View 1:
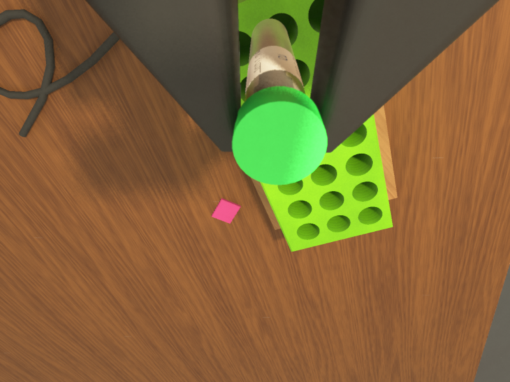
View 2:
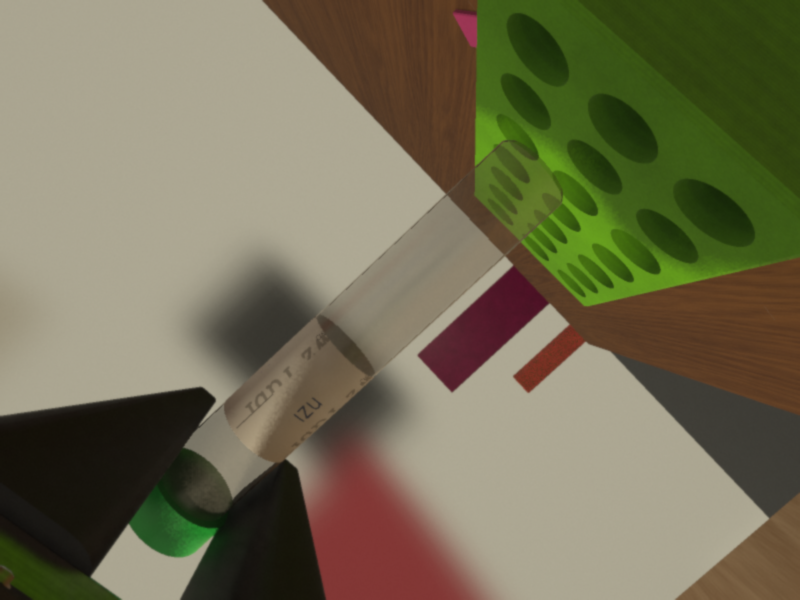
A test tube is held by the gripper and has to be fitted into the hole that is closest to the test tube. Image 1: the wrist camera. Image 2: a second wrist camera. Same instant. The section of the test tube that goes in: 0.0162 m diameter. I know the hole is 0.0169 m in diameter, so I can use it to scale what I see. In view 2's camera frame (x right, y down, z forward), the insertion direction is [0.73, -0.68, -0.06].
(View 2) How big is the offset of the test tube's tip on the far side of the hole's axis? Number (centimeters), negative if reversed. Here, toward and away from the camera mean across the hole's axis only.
-0.22

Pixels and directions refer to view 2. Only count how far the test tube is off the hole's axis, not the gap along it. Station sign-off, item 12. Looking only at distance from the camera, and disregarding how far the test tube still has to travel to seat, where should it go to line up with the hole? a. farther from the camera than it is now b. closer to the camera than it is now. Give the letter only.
a

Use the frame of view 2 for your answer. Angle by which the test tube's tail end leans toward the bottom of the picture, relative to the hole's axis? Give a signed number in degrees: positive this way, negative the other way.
0

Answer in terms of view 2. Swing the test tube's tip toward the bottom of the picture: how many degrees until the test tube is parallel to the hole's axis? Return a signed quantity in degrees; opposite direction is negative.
0

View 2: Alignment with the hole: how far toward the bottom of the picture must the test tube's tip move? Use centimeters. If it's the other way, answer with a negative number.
0.56

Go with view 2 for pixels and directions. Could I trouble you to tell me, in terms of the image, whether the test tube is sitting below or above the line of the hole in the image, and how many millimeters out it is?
Above, 5.6 mm

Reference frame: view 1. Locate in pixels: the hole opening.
x=280, y=32

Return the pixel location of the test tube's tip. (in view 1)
x=269, y=38

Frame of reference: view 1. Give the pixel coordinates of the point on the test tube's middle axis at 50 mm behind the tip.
x=272, y=73

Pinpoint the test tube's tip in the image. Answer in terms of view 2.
x=534, y=170

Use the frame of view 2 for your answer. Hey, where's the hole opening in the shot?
x=621, y=129

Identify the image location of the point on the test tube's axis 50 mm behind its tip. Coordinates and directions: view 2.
x=341, y=349

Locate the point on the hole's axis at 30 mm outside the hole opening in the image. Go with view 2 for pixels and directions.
x=504, y=239

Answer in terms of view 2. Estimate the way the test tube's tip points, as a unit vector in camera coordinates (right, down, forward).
[0.73, -0.68, -0.06]

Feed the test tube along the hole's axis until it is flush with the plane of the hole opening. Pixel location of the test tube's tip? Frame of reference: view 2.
x=604, y=104

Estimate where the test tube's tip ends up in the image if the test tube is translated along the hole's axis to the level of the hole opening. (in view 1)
x=268, y=30

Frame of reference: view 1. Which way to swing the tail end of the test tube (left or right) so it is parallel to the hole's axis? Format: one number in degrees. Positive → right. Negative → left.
0

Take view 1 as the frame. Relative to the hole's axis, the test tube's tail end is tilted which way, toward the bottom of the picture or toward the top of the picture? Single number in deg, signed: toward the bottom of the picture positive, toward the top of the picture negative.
0

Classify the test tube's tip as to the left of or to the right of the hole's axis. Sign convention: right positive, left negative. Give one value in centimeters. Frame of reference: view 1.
-0.60

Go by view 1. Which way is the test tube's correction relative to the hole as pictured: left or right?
Right
